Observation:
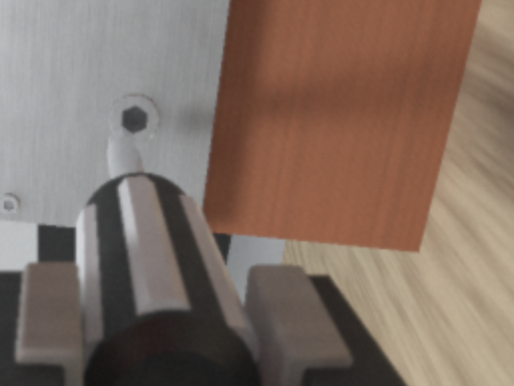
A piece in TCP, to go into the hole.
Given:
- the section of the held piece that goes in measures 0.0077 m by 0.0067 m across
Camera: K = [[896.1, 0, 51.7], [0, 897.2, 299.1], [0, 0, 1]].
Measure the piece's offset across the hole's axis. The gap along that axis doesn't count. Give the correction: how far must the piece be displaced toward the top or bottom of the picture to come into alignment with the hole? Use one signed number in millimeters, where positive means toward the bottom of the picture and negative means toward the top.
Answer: -2.6 mm

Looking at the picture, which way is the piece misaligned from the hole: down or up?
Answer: Down

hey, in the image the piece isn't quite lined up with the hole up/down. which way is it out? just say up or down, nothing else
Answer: down

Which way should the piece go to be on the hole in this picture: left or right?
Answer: right

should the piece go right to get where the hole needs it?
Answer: yes

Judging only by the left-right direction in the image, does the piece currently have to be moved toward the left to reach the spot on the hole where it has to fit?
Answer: No

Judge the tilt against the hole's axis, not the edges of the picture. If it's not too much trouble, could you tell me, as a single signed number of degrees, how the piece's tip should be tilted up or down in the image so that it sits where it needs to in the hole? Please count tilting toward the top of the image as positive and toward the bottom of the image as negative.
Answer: +3°

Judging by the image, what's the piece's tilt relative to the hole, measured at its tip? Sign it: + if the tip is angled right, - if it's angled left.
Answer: -7°

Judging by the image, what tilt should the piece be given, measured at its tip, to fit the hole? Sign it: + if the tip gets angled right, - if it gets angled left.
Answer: 7°

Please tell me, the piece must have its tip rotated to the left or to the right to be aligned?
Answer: To the right.
